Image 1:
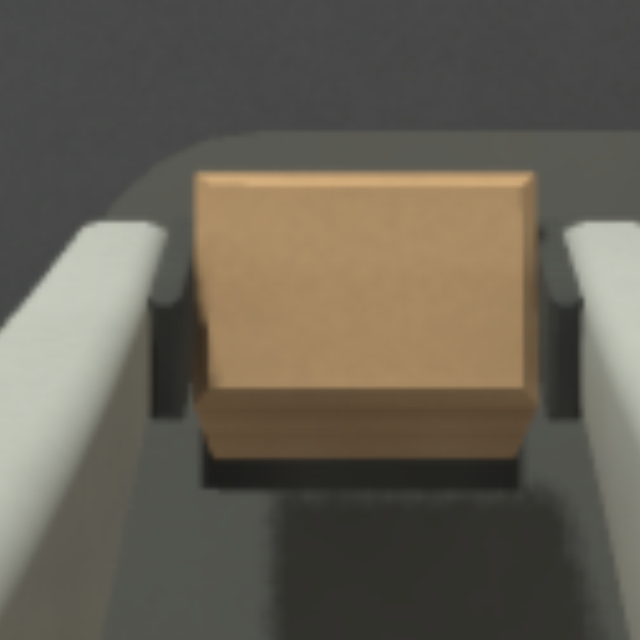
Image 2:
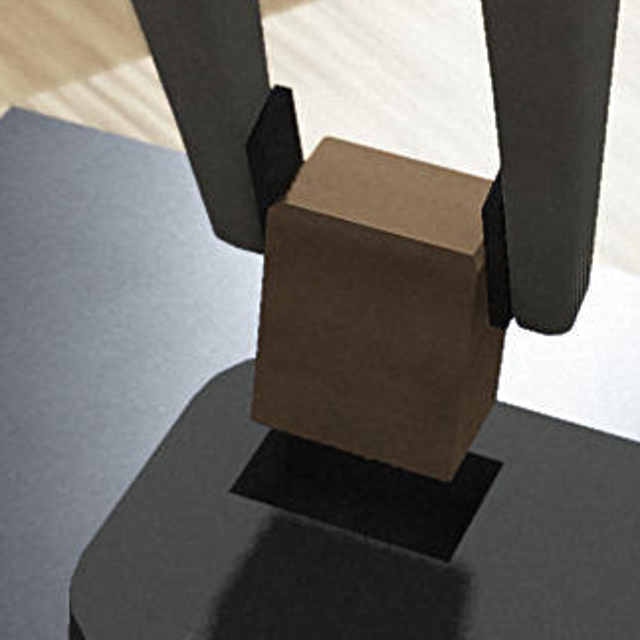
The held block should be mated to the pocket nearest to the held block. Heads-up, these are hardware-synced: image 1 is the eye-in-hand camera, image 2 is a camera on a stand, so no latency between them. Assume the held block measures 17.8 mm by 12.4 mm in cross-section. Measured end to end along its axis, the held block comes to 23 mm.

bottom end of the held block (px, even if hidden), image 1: (364, 356)
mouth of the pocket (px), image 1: (363, 373)
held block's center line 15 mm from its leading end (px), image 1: (365, 313)
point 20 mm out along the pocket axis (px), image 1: (364, 318)
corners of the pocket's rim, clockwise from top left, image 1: (202, 257), (524, 257), (527, 490), (200, 490)
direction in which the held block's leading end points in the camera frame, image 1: [-0.01, 0.18, 0.98]
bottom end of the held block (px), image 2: (373, 416)
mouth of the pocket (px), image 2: (367, 477)
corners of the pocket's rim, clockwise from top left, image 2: (291, 397), (504, 462), (448, 563), (228, 492)
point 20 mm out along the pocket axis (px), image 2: (387, 293)
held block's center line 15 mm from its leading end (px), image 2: (389, 275)
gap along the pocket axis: 6.8 mm
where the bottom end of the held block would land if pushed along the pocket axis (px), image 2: (367, 477)
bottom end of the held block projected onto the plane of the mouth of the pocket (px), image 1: (363, 373)

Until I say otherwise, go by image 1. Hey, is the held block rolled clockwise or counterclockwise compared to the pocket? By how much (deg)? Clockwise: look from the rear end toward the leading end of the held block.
0 deg
